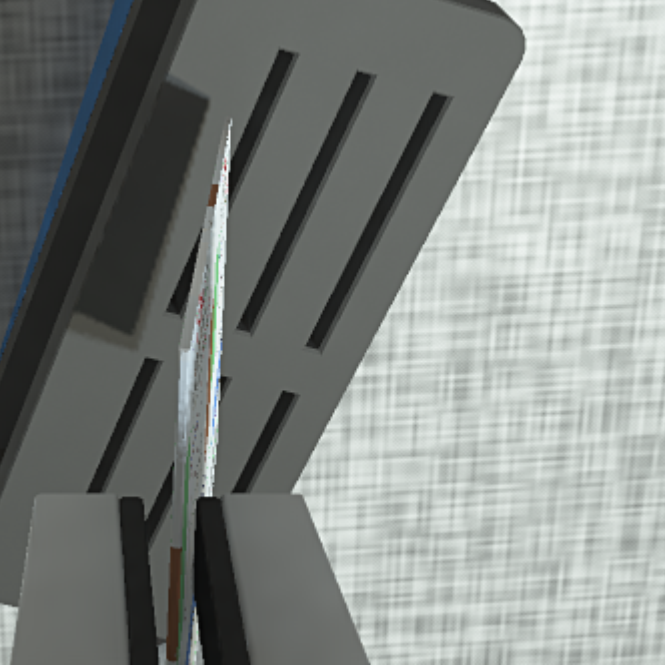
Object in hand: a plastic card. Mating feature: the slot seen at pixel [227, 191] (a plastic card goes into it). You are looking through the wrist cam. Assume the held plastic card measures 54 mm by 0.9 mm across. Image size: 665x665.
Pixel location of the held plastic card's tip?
(221, 279)
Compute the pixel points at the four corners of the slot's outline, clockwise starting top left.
(280, 50), (295, 55), (179, 317), (165, 313)
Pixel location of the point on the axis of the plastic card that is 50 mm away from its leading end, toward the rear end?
(200, 441)
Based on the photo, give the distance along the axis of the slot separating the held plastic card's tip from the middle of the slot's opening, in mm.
12.9 mm
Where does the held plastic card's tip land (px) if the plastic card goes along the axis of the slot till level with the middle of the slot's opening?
(209, 230)
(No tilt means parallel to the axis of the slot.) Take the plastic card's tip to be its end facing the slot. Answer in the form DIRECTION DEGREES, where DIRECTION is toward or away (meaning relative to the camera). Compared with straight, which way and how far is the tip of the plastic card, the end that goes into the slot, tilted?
away 21
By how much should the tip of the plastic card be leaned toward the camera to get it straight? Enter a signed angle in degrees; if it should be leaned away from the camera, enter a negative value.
21°
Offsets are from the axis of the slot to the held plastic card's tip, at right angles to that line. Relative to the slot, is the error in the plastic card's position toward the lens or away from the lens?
Away from the lens
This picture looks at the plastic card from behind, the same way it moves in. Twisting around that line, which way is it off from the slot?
Counterclockwise.
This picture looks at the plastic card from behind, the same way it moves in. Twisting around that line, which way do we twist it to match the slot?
Clockwise.
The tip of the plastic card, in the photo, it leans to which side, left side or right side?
right
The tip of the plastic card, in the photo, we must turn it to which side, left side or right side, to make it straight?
left
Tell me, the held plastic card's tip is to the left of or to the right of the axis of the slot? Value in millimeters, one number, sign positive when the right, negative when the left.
-4.7
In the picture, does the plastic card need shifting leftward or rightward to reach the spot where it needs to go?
It needs shifting rightward.
